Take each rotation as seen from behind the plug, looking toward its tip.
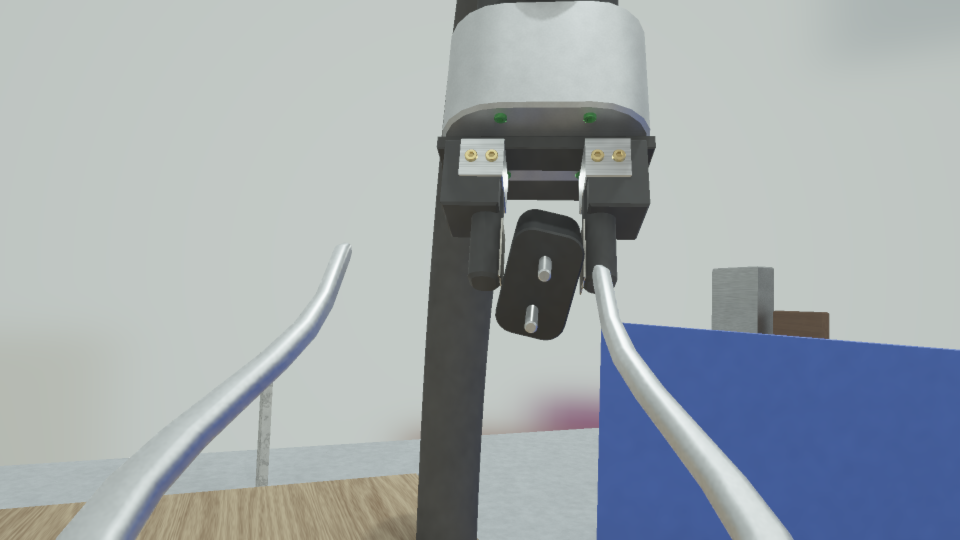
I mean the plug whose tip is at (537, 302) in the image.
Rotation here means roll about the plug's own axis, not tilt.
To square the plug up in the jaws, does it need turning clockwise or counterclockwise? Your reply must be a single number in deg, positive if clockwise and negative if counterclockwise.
13
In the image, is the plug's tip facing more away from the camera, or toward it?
toward
